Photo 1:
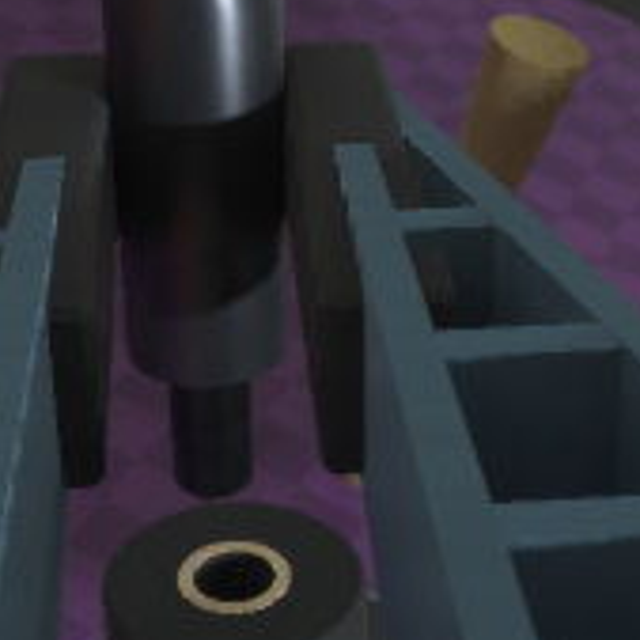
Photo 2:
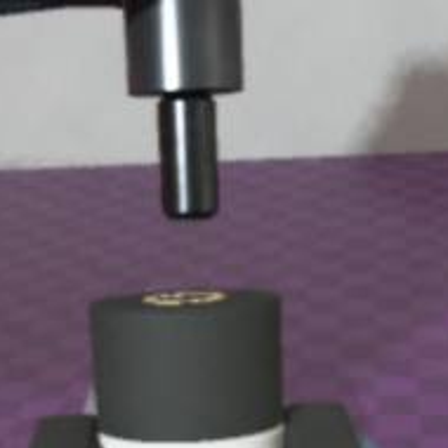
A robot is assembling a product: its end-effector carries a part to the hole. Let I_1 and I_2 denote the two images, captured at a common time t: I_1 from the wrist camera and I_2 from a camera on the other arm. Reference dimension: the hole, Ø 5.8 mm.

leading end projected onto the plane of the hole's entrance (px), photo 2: (194, 296)
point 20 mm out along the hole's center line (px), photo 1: (223, 328)
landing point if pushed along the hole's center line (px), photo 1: (218, 565)
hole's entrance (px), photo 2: (184, 298)
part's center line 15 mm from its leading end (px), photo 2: (184, 44)
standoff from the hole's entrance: 7 mm
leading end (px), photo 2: (190, 219)
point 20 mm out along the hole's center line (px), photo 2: (173, 68)
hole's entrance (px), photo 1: (234, 576)
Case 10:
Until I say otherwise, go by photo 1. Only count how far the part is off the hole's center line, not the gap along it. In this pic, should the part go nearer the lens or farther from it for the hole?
Nearer
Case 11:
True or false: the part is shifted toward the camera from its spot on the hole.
False
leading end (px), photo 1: (214, 483)
